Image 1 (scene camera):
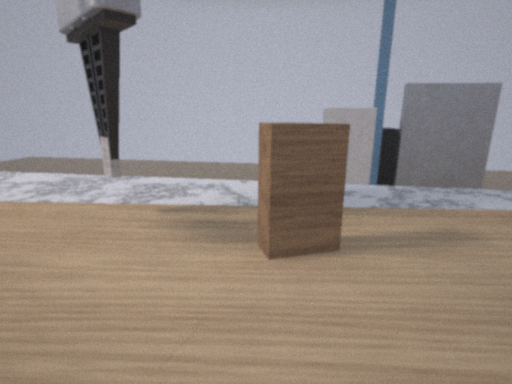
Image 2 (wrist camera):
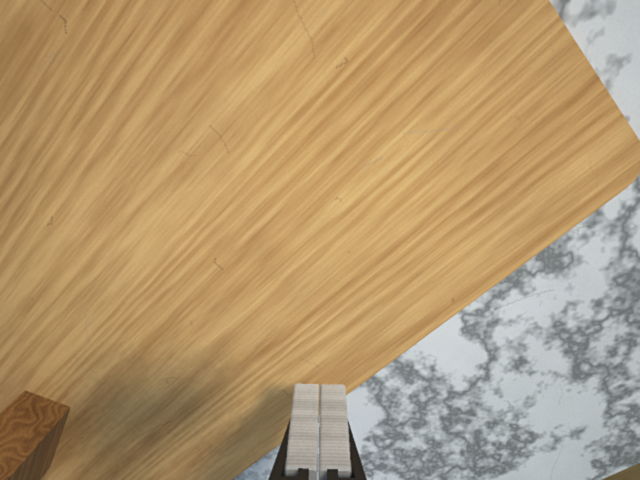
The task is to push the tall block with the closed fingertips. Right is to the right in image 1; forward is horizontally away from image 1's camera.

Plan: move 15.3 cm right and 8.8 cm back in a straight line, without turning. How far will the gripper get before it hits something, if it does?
About 13.3 cm
